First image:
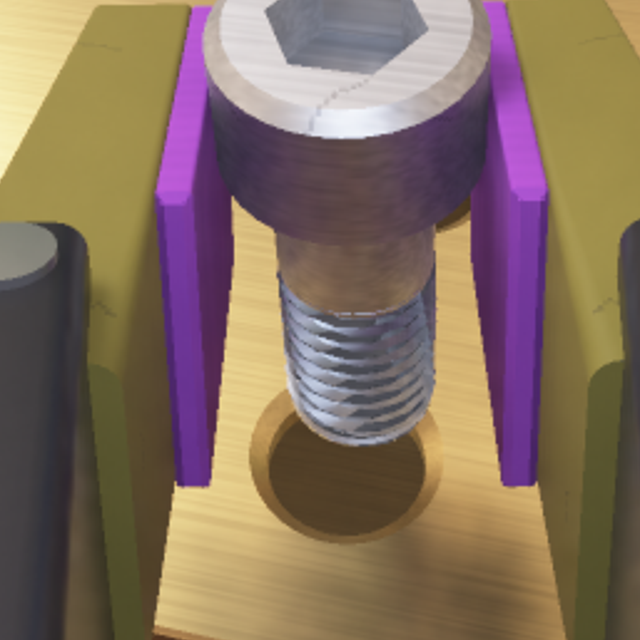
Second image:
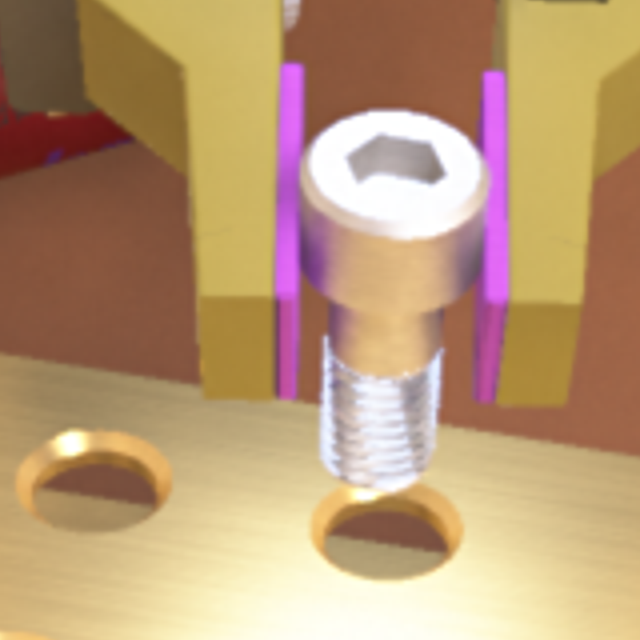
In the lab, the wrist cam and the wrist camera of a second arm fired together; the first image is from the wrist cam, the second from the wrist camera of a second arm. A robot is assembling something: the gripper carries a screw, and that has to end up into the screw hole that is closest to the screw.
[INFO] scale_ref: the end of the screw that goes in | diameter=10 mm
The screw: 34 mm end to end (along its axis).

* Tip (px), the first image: (361,387)
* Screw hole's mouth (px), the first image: (346,453)
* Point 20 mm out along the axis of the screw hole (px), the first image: (342,291)
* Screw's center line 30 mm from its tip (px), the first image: (347,69)
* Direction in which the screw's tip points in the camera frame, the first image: [0.06, 0.73, 0.68]
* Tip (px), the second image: (376,456)
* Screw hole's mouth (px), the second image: (386,528)
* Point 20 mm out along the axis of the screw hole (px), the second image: (393,360)
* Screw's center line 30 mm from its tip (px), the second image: (393,199)
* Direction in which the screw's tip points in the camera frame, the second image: [-0.14, 0.73, 0.67]
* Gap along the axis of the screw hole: 0.88 cm
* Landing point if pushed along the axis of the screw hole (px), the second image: (374,528)
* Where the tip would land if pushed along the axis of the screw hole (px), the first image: (362,453)
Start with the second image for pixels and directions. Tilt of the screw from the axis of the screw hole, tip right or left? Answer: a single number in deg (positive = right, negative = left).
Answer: -1
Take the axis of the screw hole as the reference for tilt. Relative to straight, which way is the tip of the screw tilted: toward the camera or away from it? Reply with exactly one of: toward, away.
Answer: away
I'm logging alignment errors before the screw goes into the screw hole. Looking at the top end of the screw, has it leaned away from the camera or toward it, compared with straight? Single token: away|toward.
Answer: toward
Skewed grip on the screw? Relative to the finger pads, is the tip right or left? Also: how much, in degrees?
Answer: Left, 1°
